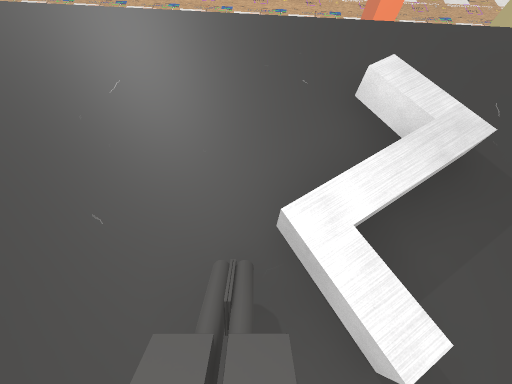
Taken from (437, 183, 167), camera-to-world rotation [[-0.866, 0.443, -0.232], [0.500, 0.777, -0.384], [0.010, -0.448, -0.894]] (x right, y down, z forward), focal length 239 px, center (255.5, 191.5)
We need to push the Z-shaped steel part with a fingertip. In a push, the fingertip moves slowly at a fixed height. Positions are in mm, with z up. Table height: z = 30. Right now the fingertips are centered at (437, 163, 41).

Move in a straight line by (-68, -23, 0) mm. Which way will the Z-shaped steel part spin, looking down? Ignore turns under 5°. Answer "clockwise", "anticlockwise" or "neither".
clockwise

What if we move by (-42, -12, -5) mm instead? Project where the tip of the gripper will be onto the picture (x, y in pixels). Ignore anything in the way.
(289, 219)

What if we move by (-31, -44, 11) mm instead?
(245, 171)

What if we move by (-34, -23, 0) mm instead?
(266, 206)
